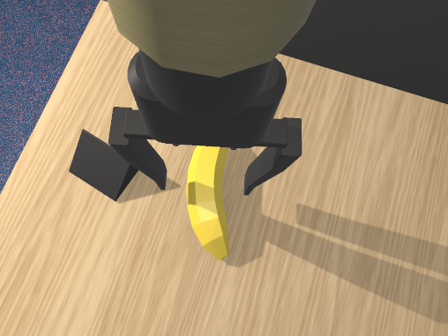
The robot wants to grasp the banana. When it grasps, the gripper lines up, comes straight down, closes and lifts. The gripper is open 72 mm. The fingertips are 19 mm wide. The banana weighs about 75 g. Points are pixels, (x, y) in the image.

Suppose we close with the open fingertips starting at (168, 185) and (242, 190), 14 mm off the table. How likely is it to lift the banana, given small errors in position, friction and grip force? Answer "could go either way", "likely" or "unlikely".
could go either way
